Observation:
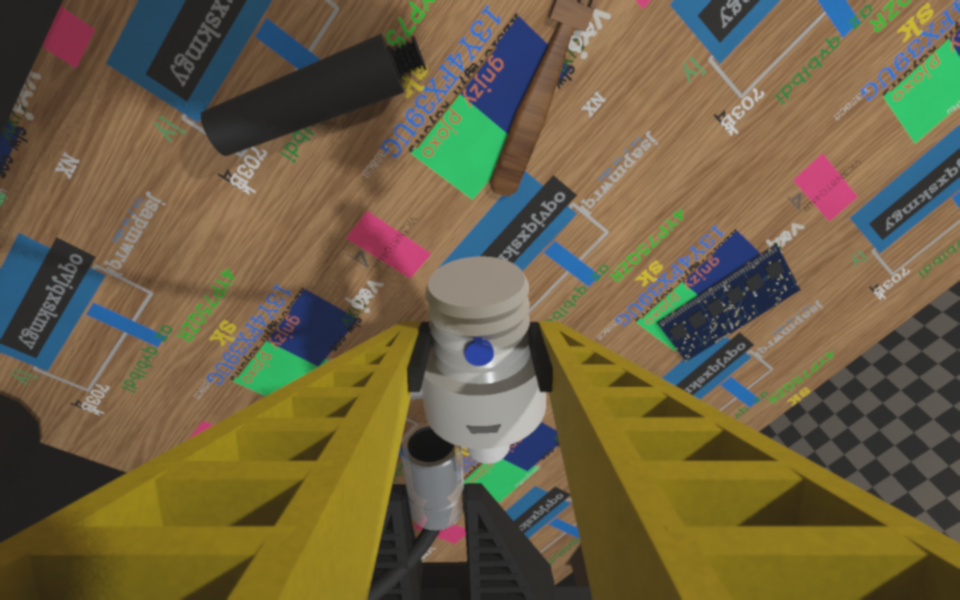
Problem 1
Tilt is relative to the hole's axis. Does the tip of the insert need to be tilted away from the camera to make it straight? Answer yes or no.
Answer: yes
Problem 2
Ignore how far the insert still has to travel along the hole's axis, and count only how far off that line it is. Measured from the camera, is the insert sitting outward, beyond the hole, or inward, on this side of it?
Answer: Inward
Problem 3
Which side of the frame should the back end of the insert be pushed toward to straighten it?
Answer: Right
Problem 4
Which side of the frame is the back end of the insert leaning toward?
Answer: Left
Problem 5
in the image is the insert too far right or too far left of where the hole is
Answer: too far right
